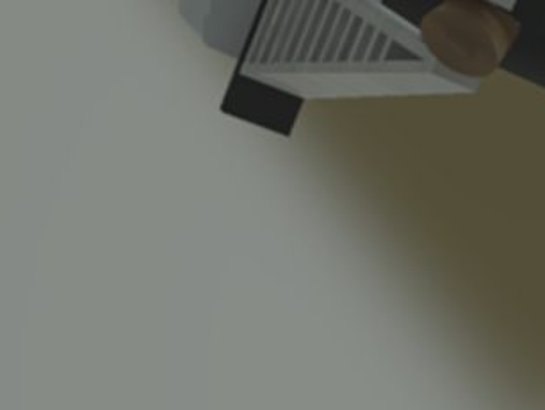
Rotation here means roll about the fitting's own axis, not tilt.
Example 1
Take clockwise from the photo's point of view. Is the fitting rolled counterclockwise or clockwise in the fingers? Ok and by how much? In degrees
clockwise, 9.7°
